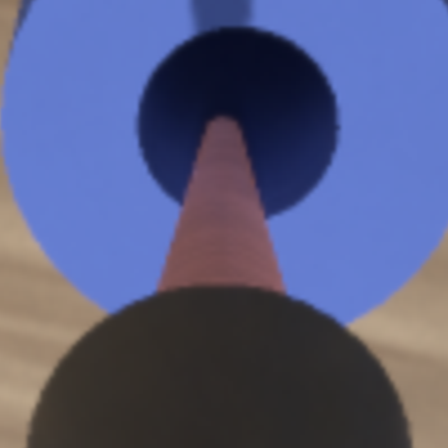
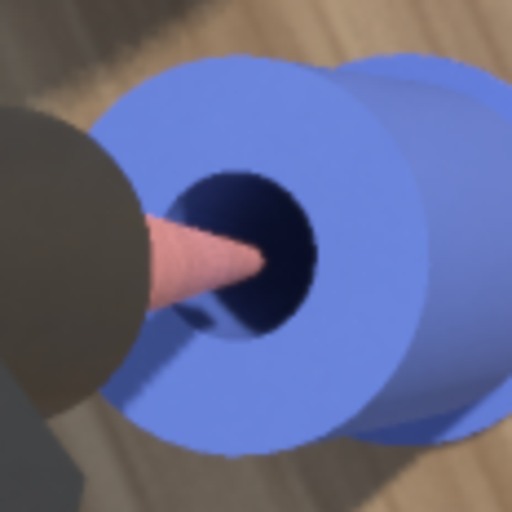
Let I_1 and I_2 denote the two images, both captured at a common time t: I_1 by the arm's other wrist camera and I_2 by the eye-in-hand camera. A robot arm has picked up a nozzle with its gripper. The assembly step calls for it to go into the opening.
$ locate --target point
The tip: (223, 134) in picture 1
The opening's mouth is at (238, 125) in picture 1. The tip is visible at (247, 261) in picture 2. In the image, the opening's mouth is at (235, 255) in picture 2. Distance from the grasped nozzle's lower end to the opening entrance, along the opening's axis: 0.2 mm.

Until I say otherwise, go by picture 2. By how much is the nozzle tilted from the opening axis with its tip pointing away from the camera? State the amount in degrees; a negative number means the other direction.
0
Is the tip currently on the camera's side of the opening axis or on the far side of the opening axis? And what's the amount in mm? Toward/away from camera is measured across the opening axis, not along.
camera's side, 0.8 mm
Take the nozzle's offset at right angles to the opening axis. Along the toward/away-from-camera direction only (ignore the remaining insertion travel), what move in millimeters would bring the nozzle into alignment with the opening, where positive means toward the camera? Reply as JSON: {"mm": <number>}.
{"mm": -0.8}
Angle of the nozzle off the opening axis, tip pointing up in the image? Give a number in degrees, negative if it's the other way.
0
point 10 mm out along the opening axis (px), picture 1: (236, 187)
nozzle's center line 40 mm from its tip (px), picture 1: (219, 422)
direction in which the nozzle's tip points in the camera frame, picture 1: [0.02, -0.46, 0.89]
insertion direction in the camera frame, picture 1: [0.03, -0.46, 0.89]
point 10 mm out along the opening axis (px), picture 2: (189, 257)
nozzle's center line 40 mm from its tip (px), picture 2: (34, 265)
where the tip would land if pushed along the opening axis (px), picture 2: (248, 261)
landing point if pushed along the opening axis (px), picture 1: (223, 133)
